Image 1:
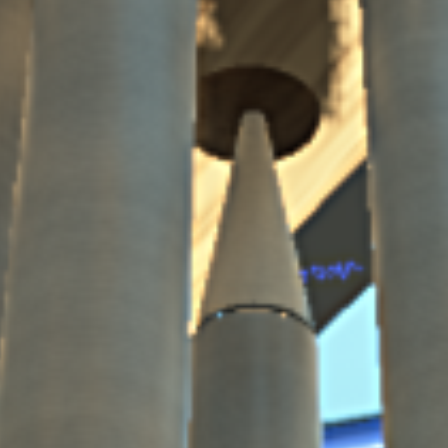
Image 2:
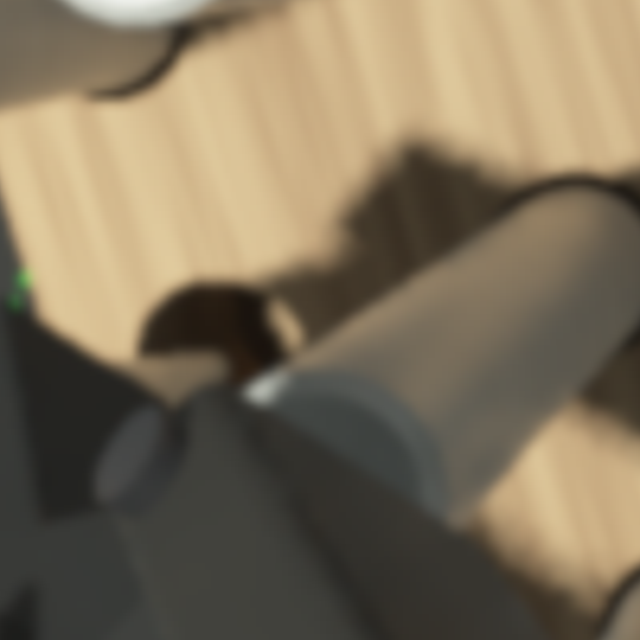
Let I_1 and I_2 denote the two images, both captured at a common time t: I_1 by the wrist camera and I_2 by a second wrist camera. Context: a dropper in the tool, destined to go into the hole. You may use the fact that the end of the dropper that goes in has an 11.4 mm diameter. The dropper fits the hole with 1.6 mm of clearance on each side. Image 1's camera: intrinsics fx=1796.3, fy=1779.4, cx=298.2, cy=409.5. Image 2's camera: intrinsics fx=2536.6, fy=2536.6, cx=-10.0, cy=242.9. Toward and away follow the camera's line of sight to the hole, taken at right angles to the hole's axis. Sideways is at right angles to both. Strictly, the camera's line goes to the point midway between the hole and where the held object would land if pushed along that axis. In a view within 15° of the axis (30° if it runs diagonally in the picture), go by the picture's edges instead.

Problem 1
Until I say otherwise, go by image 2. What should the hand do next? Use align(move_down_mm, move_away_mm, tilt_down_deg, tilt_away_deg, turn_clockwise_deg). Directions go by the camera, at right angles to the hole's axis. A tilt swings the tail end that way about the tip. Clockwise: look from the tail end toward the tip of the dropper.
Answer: align(0.0, -0.3, 0, 0, 0)
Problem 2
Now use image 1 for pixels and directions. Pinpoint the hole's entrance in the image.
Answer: (250, 116)
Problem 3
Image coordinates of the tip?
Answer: (253, 118)
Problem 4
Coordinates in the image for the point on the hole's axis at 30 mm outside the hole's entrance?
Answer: (251, 350)
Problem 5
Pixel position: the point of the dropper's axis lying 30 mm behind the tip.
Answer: (254, 352)
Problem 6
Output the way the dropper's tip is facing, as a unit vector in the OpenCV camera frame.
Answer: [-0.02, -0.82, 0.57]
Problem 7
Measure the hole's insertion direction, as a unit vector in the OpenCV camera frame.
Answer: [-0.02, -0.82, 0.57]
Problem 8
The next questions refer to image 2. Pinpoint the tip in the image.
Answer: (215, 368)
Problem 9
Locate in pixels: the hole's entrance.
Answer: (219, 366)
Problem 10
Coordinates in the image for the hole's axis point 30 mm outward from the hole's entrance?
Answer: (94, 443)
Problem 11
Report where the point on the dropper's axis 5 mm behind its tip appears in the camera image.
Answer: (196, 380)
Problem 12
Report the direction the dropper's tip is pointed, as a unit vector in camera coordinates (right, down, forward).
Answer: [0.37, -0.13, 0.92]
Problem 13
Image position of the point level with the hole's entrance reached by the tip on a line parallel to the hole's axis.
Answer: (215, 368)
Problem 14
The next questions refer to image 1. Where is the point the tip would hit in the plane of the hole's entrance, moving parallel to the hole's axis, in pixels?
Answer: (253, 117)
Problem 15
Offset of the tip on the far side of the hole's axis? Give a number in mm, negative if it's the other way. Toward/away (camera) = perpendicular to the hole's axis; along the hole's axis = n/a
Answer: +0.1
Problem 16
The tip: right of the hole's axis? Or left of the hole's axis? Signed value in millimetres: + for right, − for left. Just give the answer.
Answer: +0.3
